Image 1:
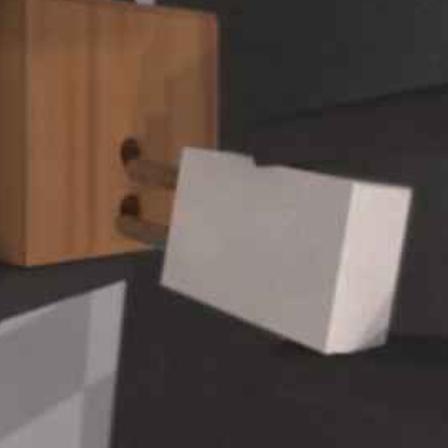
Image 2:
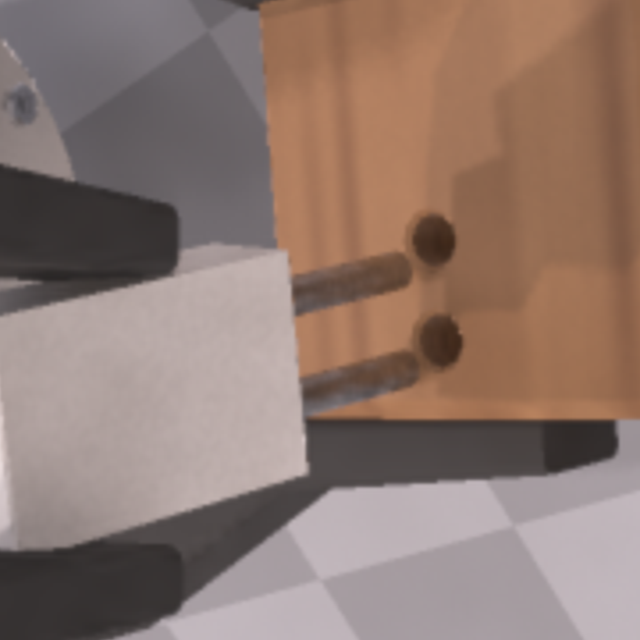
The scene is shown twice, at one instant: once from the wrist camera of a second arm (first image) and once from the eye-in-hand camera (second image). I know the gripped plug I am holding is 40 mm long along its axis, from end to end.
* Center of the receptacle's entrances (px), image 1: (132, 180)
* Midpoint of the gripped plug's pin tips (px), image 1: (130, 196)
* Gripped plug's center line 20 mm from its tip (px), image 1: (230, 226)
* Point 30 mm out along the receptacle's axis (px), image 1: (320, 192)
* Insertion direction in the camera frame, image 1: [-0.67, 0.00, 0.74]
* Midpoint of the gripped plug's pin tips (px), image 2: (402, 319)
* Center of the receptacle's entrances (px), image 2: (433, 291)
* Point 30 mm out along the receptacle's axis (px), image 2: (159, 321)
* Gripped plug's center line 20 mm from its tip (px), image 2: (201, 372)
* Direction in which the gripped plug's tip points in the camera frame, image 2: [0.85, -0.22, 0.48]
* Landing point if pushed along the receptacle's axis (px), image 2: (414, 318)
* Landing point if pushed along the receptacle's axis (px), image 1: (122, 196)

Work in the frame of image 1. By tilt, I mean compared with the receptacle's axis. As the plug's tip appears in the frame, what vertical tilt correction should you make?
Tip tilted down

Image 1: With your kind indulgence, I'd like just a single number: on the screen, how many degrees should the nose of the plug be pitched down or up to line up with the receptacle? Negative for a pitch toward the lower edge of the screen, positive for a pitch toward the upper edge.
-7°

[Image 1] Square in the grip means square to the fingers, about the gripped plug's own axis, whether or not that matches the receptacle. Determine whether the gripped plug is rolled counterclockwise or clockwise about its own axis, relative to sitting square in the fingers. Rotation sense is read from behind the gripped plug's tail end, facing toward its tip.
Clockwise

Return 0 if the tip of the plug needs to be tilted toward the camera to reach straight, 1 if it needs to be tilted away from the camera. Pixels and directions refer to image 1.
0

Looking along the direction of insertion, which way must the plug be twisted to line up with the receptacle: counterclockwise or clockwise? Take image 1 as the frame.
counterclockwise

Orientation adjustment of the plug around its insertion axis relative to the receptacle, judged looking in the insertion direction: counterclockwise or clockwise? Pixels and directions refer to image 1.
counterclockwise

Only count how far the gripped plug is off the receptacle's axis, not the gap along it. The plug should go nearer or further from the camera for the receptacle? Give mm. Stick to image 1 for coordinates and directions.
Further, 2 mm.

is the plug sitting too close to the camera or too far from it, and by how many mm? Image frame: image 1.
too close to the camera, 2 mm
